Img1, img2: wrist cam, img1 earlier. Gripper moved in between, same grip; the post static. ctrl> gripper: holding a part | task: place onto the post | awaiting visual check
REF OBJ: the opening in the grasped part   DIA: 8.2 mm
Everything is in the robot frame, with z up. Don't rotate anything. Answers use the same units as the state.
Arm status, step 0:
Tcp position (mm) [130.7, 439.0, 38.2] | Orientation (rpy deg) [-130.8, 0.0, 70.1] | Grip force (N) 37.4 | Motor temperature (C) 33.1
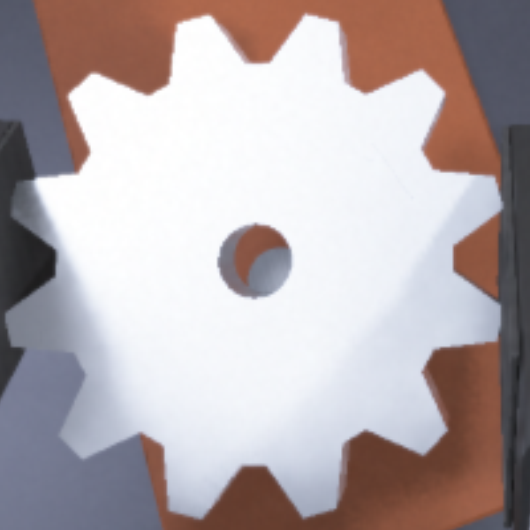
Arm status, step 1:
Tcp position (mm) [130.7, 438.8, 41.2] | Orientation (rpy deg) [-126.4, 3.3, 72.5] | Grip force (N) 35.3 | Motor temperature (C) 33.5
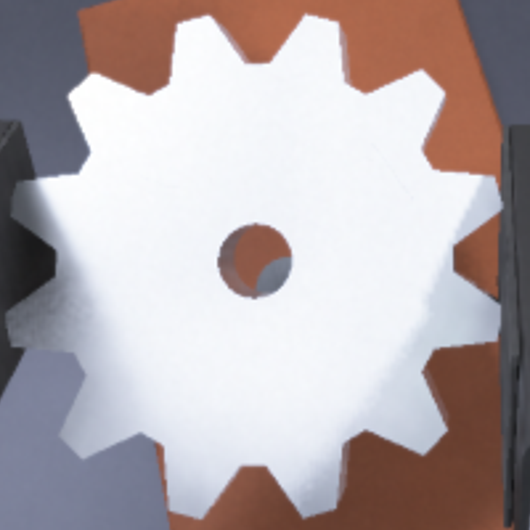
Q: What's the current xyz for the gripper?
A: [130.7, 438.8, 41.2]
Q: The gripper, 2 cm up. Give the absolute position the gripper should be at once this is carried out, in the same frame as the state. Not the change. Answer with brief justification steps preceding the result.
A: Now at [130.7, 438.8, 41.2]
Move by [0.0, 0.0, 20.0]
x: 130.7 + 0.0 = 130.7
y: 438.8 + 0.0 = 438.8
z: 41.2 + 20.0 = 61.2
Answer: [130.7, 438.8, 61.2]
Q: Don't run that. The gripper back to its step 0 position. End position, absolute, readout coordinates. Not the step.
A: [130.7, 439.0, 38.2]
